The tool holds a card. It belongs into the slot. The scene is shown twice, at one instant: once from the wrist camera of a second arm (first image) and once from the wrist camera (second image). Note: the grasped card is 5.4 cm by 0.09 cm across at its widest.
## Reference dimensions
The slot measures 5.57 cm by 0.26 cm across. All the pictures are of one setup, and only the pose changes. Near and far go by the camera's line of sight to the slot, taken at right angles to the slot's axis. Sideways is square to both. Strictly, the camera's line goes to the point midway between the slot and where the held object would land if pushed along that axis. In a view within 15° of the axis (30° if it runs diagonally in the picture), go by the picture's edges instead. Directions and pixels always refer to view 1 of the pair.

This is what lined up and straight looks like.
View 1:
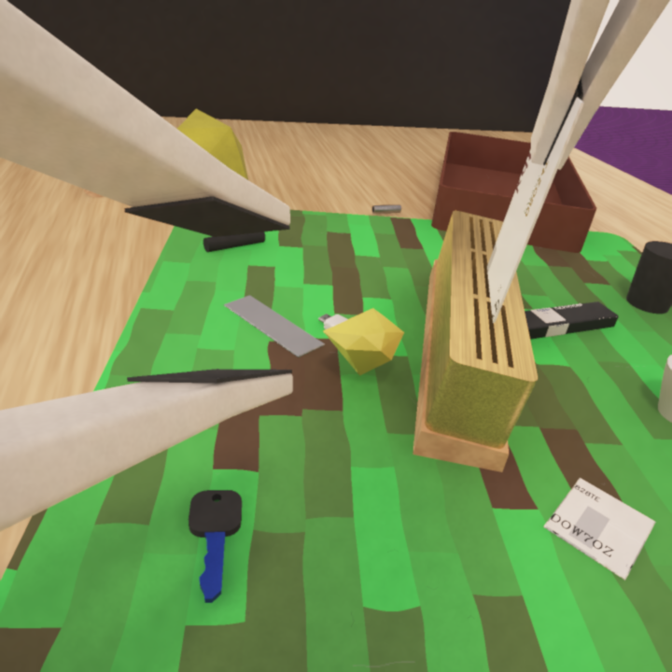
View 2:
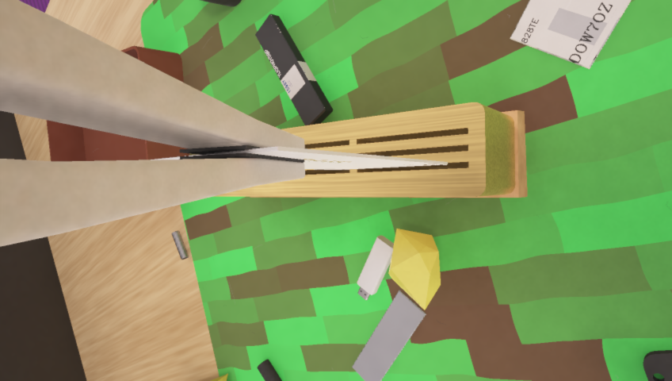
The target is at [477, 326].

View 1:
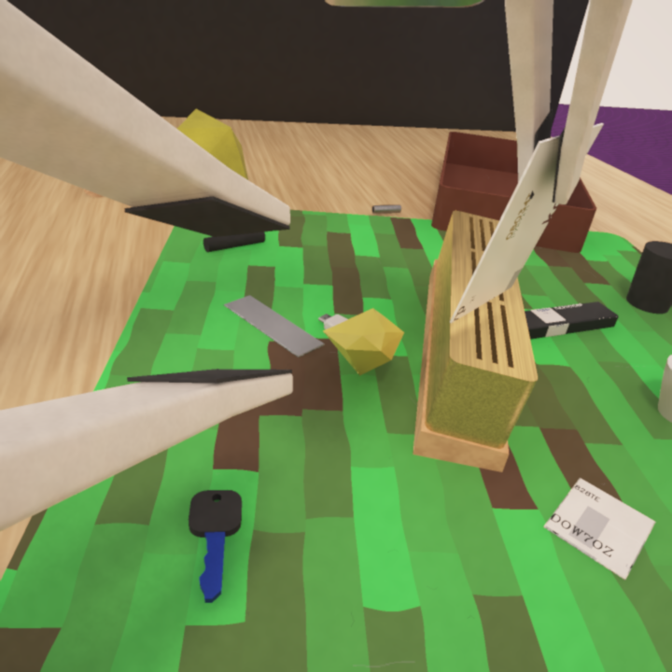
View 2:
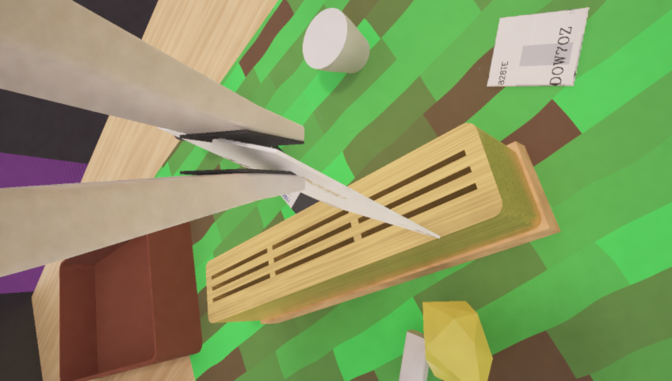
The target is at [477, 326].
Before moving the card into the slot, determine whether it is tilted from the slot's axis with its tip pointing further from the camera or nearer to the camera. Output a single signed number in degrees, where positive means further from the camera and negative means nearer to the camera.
6.8
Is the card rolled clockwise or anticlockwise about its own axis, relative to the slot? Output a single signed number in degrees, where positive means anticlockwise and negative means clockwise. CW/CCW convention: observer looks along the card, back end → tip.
-33.5
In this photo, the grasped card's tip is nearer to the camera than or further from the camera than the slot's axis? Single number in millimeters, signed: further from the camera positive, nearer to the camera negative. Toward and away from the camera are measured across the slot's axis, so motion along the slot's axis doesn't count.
11.9
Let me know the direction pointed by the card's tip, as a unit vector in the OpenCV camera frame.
[-0.23, 0.71, 0.67]
